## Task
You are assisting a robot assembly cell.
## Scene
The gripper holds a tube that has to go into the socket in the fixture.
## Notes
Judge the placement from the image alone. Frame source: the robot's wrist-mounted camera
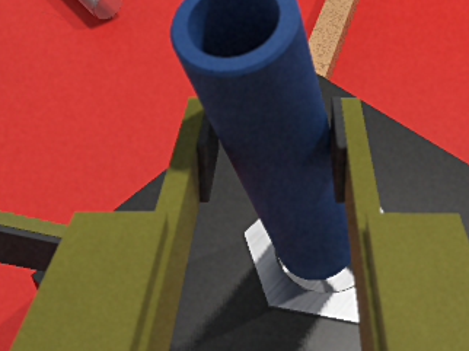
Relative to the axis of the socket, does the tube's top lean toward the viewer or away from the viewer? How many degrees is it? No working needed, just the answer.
toward, 13 degrees

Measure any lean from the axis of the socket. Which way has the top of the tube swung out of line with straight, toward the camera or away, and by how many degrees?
Toward the camera, 13°

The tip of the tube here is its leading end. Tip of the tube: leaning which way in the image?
Right

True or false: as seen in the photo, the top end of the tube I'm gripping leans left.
True
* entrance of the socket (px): (325, 247)
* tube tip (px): (316, 240)
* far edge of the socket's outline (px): (327, 207)
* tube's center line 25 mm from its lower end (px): (302, 203)
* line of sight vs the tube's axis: 23 degrees
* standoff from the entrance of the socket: 3.2 mm
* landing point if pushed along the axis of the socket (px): (316, 246)
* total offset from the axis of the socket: 2.6 mm
